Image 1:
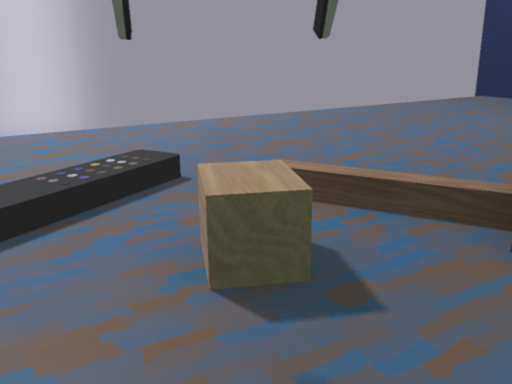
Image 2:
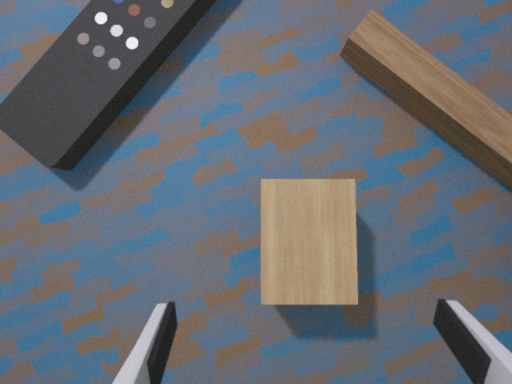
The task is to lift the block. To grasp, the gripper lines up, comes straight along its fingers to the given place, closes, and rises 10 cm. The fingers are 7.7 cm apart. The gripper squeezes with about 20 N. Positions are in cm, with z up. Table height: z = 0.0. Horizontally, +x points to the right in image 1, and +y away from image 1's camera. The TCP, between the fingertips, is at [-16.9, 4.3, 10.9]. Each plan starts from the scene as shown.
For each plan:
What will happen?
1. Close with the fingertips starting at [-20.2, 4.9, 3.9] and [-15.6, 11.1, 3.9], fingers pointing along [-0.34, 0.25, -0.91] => It slips out as the fingers close.
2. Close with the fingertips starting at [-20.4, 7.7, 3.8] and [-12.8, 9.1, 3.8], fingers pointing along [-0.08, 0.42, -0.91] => It's held firmly, and lifts cleanly.
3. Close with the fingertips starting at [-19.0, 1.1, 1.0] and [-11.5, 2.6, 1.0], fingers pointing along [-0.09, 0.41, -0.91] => The fingers miss it, and close on air.
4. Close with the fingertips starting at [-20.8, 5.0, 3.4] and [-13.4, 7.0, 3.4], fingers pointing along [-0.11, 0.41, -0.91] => It's held firmly, and lifts cleanly.
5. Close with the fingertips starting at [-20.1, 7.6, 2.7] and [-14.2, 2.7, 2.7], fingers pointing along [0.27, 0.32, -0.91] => It slips out as the fingers close.
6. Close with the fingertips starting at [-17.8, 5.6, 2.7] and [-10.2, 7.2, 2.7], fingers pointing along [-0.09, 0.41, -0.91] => A finger hits the block on the way in.
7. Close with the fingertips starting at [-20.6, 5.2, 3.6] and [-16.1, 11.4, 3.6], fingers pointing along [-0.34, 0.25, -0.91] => It slips out as the fingers close.
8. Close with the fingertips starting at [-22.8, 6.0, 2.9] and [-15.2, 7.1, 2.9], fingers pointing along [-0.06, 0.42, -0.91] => A finger hits the block on the way in.
